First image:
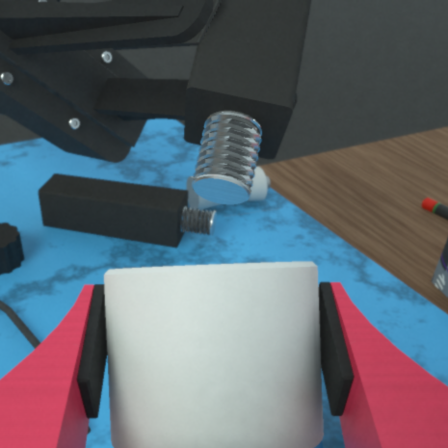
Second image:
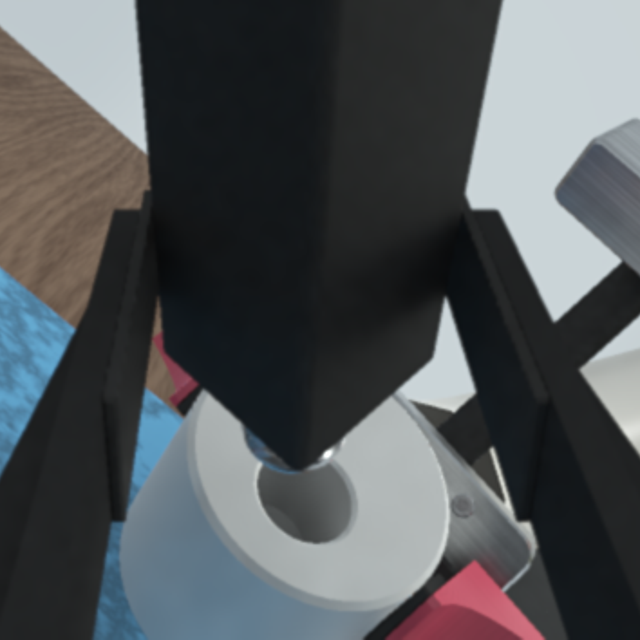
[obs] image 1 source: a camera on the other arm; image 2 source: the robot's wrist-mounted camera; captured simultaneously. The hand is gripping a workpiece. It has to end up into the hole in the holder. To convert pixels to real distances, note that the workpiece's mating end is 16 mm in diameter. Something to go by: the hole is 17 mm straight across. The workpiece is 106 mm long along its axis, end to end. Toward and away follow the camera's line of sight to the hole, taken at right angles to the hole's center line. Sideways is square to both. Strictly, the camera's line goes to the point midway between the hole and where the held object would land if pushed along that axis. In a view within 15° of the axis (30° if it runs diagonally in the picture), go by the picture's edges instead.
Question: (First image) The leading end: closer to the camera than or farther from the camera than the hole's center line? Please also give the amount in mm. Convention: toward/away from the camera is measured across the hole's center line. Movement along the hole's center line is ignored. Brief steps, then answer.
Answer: The first image: leading end at (220, 192), hole at (201, 266)
The second image: leading end at (293, 428), hole at (306, 492)
Let g be the gap along the axis, d the offset away from the first image's camera, and s the offset to the right in the first image
s ≈ 5.3 mm
In the first image it looks 19.0 mm out along the axis: 1.0 g - 0.01 d = 19.0
In the second image it looks 5.6 mm out along the axis: 0.62 g - 0.76 d + 0.18 s = 5.6
Solving: g = 19.1 mm, d = 9.5 mm
Answer: Farther, 9.5 mm

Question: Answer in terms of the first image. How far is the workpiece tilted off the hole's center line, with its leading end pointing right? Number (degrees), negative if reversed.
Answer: -13

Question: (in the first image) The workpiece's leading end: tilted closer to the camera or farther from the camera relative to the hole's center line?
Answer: Closer

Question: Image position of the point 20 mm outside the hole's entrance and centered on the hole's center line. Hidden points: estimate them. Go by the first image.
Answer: (198, 183)

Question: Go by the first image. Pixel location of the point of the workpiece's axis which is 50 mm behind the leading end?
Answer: (253, 33)

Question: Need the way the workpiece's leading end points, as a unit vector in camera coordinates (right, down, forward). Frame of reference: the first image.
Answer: [-0.20, 0.94, -0.27]

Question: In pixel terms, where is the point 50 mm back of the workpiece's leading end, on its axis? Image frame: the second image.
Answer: (307, 188)

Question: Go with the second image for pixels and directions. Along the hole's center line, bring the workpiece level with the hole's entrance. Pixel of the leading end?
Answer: (246, 491)

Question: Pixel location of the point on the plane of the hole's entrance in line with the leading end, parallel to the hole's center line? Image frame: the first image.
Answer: (223, 265)

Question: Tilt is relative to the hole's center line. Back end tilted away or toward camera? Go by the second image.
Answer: toward
